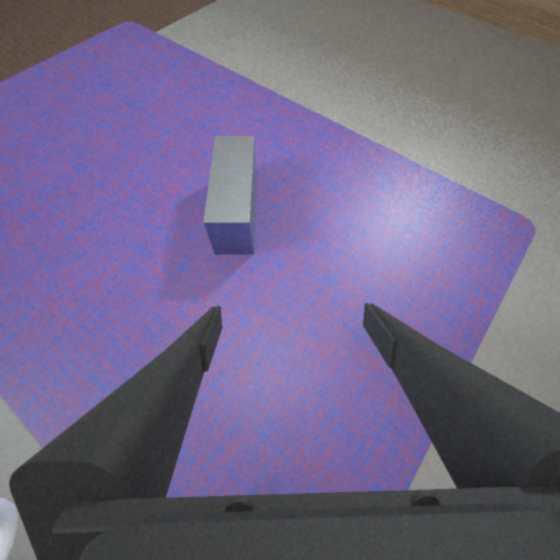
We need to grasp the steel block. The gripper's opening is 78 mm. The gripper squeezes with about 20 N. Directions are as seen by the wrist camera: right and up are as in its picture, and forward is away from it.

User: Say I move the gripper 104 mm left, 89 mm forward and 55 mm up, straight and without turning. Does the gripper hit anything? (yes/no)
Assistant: yes

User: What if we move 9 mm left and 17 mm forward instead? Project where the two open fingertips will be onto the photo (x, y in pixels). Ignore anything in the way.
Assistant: (212, 313) and (341, 311)

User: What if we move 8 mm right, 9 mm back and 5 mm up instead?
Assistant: (233, 308) and (382, 305)

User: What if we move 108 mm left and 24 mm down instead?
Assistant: (25, 360) and (168, 357)

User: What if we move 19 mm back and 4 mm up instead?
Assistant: (214, 314) and (374, 310)
